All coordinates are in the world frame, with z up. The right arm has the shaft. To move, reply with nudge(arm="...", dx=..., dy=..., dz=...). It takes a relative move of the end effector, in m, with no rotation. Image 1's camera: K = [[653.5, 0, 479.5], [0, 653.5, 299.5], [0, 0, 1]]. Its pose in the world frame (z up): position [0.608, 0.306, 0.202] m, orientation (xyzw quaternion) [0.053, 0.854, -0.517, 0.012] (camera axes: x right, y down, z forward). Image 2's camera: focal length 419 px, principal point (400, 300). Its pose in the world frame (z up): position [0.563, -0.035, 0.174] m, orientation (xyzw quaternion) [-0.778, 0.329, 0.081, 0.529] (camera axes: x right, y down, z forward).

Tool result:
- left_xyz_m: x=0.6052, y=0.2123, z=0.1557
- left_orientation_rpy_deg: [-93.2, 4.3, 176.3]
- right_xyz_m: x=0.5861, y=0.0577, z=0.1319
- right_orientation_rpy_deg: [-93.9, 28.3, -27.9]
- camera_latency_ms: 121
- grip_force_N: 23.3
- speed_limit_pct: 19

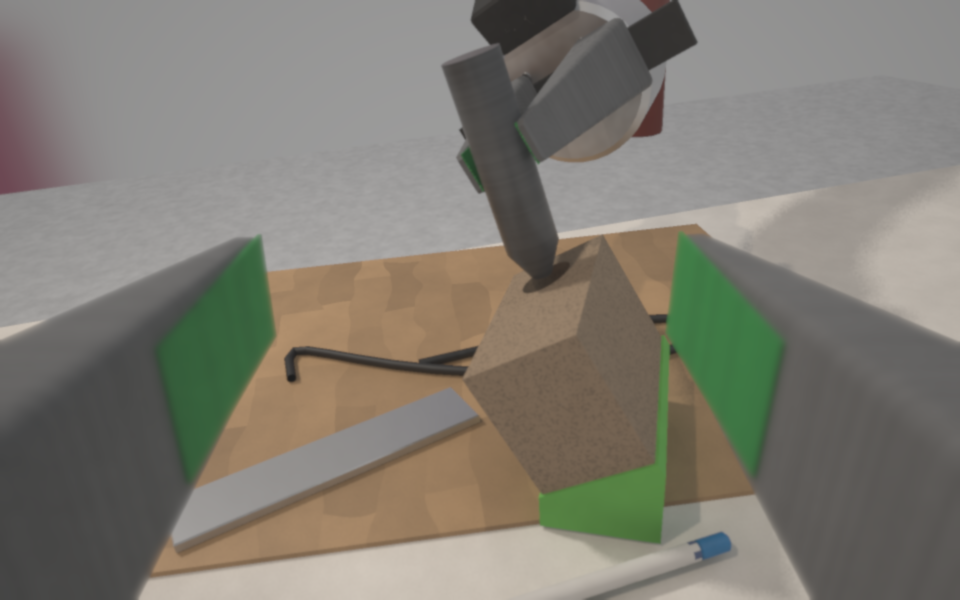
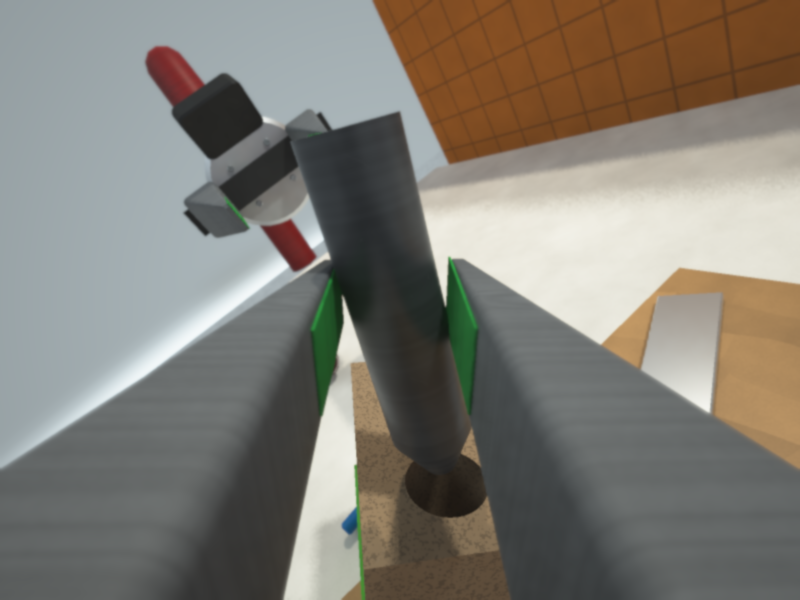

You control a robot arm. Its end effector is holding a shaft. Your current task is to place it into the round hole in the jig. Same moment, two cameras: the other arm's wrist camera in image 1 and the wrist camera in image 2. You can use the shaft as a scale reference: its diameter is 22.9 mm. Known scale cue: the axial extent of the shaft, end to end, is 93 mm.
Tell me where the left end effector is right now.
x=0.6052, y=0.2123, z=0.1557

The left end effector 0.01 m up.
nudge(arm="left", dx=0.0000, dy=0.0000, dz=0.0100)
